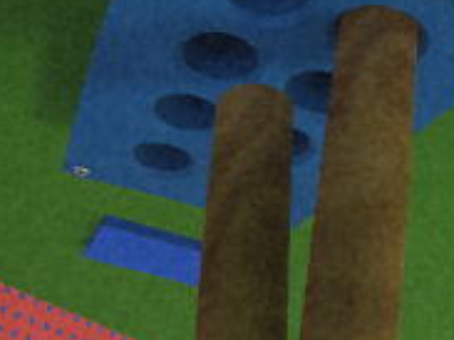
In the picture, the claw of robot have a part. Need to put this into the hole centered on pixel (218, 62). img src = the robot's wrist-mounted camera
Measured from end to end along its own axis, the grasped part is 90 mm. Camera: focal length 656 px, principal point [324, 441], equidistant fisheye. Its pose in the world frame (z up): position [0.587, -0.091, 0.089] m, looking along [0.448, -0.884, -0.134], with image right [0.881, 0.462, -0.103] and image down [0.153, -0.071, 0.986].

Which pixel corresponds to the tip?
[255, 109]

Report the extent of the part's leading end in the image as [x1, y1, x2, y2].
[216, 83, 293, 133]

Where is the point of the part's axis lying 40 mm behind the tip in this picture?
[243, 293]

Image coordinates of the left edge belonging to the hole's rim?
[180, 56]

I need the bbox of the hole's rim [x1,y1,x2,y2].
[180, 37, 257, 85]

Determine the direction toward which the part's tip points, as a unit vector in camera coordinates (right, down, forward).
[0.00, -0.97, 0.22]

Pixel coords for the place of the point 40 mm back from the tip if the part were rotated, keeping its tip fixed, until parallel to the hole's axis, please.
[221, 301]

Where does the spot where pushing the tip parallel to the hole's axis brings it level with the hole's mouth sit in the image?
[264, 62]

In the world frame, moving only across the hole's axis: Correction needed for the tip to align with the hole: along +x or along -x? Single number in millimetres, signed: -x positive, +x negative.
8.1

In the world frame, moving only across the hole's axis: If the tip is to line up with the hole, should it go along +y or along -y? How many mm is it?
-y, 4.7 mm

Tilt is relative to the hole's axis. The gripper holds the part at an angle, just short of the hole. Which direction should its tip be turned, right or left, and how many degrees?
Right, 4 degrees

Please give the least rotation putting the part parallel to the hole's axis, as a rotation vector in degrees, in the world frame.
[7, -3, 0]

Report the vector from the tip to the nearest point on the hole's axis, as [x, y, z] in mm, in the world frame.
[-8.1, -4.7, 0.0]

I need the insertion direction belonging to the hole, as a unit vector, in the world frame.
[0.00, 0.00, -1.00]

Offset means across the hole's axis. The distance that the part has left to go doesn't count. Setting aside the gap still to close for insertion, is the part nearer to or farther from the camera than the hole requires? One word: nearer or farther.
nearer

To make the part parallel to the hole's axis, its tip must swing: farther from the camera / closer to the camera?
Closer

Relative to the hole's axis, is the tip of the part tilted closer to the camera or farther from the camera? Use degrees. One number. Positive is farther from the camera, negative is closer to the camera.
7
